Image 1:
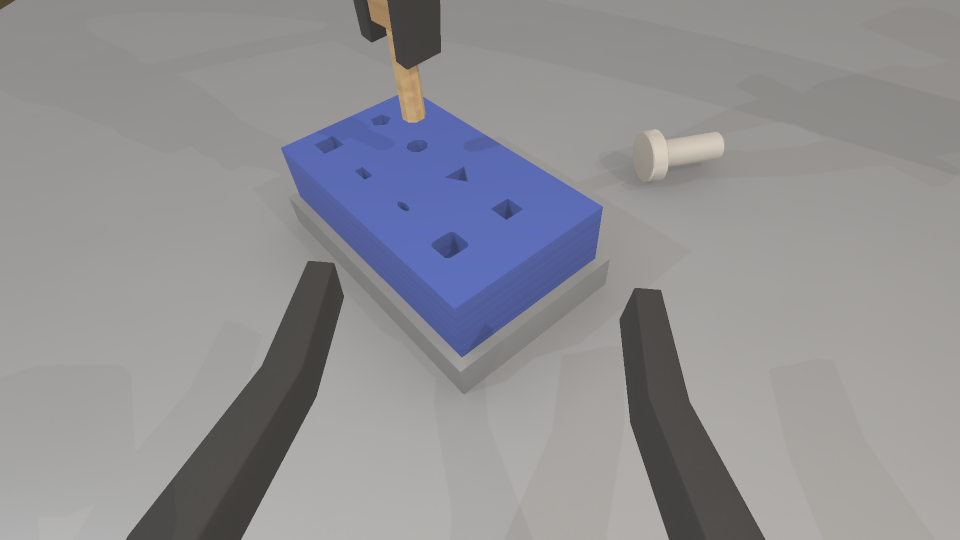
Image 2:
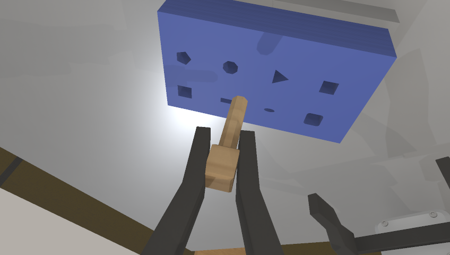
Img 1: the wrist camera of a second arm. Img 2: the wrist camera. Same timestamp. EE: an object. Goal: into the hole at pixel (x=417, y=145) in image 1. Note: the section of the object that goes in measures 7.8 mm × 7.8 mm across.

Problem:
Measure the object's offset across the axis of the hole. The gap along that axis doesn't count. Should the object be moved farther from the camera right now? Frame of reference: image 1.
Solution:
Yes

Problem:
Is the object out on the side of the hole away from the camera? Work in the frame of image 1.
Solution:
No

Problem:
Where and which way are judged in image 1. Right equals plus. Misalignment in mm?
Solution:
0.7 mm
